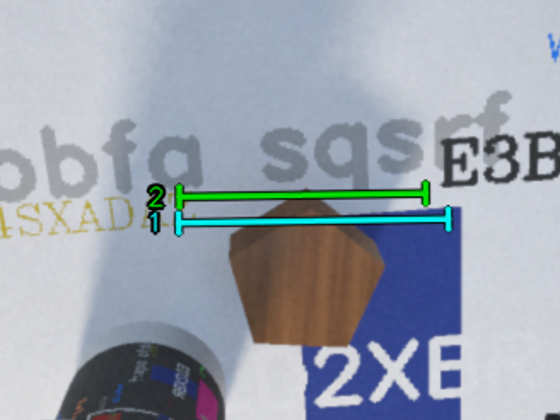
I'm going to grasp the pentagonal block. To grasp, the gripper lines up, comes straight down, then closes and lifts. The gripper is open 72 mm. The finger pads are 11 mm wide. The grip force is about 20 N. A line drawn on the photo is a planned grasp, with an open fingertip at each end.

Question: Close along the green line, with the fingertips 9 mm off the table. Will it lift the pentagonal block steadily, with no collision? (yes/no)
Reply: no
